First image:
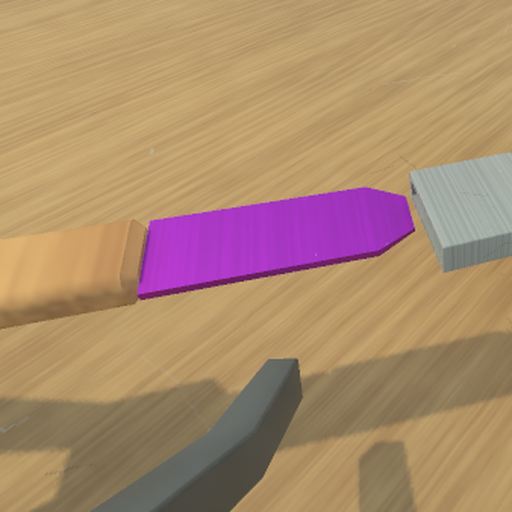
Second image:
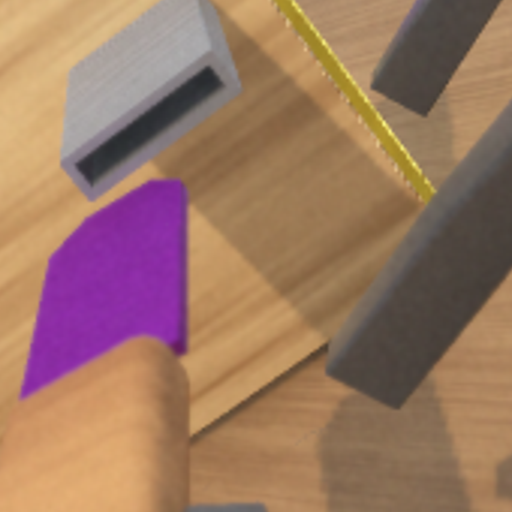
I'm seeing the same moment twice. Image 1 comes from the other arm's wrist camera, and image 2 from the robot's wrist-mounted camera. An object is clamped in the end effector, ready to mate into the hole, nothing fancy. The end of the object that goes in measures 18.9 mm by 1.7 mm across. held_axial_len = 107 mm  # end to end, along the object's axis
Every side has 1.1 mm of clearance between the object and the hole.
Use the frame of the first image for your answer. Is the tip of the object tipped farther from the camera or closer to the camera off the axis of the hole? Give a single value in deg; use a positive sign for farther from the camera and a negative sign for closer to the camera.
-2.8
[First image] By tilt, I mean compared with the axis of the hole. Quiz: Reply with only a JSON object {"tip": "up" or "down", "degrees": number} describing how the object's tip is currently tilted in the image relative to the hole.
{"tip": "down", "degrees": 2.4}
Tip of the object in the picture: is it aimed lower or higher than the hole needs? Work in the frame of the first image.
lower
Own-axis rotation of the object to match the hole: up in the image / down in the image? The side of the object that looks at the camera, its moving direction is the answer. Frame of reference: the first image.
up
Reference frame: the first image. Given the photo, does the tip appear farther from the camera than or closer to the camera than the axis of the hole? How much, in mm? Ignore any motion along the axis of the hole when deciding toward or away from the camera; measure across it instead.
9.8 mm farther
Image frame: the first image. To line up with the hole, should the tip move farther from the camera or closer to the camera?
closer
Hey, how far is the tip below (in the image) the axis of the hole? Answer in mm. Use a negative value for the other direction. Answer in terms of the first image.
-1.8
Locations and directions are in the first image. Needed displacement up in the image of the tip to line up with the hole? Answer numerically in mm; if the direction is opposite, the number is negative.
-1.8
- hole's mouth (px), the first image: (425, 219)
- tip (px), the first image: (410, 213)
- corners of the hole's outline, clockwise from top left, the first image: (410, 180), (440, 247), (441, 263), (412, 195)
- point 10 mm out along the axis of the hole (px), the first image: (374, 230)
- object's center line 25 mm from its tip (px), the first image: (287, 234)
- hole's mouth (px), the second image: (150, 126)
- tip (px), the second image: (120, 200)
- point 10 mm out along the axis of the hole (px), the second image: (152, 150)
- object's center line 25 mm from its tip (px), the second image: (111, 282)
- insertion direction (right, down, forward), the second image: [-0.03, -0.27, 0.96]
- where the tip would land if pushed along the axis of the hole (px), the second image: (120, 198)
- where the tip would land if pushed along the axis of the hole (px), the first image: (415, 212)
